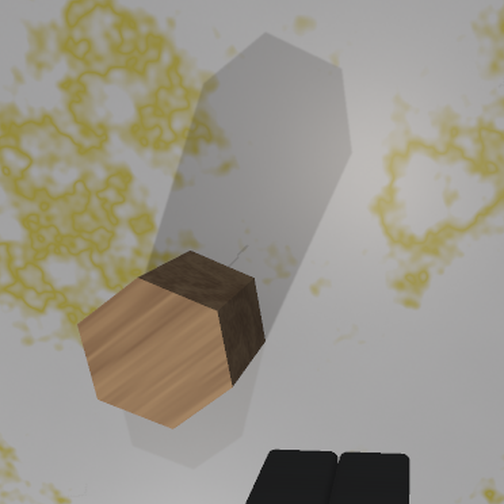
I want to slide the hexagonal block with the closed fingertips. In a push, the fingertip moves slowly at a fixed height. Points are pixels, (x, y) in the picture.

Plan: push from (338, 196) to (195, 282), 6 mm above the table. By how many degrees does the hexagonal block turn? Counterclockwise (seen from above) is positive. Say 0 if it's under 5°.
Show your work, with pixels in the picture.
In the picture, it goes mostly left.
The center of mass is at (182, 333). Projected to the push's height, it's at (197, 320).
The push's line passes above the center of mass.
Pushing left, above the center of mass, turns it counterclockwise.
Answer: 24
